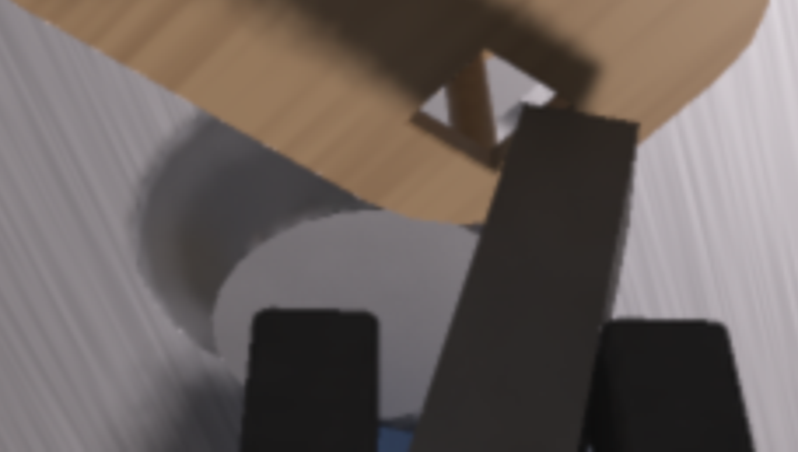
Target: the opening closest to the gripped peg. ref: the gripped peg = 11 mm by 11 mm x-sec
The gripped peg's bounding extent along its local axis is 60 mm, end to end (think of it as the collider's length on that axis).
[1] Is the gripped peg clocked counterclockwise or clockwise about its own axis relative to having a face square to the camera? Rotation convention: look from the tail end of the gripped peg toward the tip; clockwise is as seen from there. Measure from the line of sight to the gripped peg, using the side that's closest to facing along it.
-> Counterclockwise
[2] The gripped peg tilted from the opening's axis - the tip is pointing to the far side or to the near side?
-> Far side
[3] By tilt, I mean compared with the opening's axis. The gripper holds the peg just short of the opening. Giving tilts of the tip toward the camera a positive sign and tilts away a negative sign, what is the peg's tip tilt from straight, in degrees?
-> -19.5°
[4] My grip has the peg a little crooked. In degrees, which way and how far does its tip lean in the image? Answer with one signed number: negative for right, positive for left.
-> -14.2°
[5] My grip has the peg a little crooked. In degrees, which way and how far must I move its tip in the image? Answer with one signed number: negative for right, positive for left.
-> 14.2°
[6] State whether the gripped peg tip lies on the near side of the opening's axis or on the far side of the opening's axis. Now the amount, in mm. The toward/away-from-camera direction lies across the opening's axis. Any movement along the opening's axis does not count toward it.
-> 4 mm to the far side
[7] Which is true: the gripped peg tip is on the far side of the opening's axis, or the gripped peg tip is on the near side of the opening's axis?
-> Far side
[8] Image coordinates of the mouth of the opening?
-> (489, 114)
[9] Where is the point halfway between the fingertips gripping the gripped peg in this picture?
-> (486, 375)
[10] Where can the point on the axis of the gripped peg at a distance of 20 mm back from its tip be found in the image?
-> (545, 288)
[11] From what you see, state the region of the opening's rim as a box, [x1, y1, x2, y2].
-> [407, 52, 571, 173]
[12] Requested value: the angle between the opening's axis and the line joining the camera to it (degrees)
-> 45.9
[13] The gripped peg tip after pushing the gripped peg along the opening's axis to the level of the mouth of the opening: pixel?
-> (568, 128)
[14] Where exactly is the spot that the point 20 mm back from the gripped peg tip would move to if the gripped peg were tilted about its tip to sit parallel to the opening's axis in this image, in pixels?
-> (615, 346)
